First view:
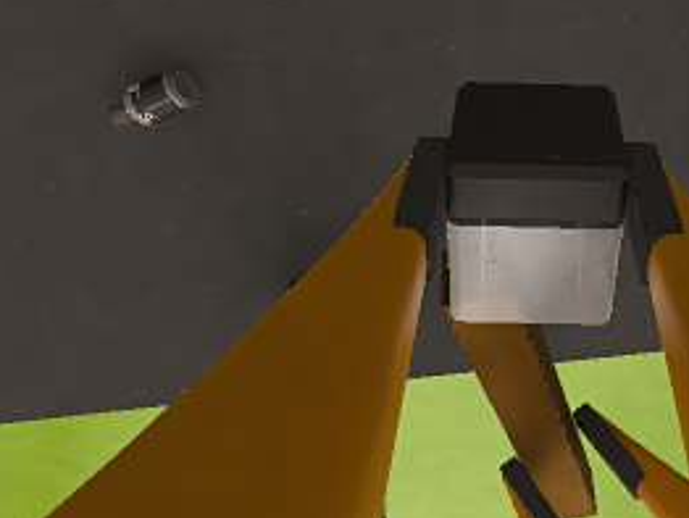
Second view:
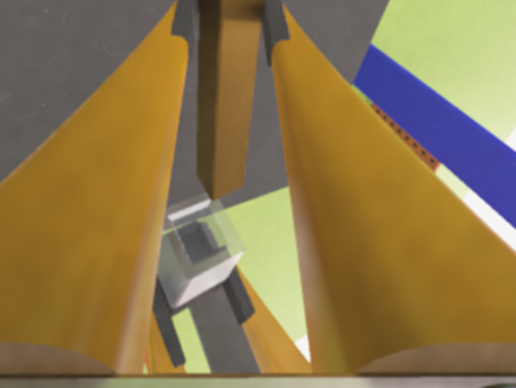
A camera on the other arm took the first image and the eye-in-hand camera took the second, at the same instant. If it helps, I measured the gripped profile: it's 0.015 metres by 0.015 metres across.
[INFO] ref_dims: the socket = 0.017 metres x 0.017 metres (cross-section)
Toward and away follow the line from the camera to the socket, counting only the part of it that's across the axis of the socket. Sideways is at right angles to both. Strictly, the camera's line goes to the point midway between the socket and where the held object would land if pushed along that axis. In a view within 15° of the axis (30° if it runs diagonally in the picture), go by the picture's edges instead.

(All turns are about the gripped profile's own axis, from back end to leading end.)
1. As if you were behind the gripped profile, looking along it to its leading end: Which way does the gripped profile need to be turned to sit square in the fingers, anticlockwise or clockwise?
clockwise
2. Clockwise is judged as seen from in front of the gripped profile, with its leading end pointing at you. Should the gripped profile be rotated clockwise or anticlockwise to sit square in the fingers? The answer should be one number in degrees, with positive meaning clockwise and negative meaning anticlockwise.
-30
